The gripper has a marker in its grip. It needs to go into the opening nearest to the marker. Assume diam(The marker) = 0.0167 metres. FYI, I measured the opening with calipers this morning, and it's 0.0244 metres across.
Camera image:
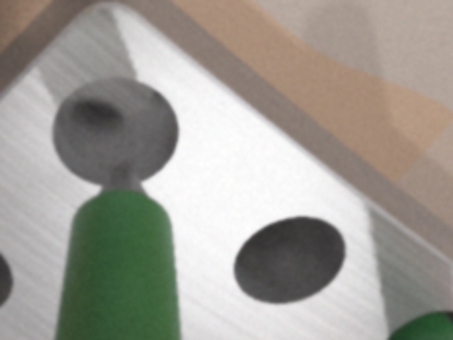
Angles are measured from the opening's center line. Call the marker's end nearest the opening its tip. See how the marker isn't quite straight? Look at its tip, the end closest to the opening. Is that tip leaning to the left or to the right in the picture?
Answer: Right

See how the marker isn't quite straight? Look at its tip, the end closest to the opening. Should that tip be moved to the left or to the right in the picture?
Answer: Left

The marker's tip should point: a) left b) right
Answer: a

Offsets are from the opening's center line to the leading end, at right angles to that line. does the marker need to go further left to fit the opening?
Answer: yes

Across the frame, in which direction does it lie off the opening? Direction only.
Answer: right

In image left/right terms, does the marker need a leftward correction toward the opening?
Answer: Yes

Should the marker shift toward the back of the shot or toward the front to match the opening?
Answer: Toward the front

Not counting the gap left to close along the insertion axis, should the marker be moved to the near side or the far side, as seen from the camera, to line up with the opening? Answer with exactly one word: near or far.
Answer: near
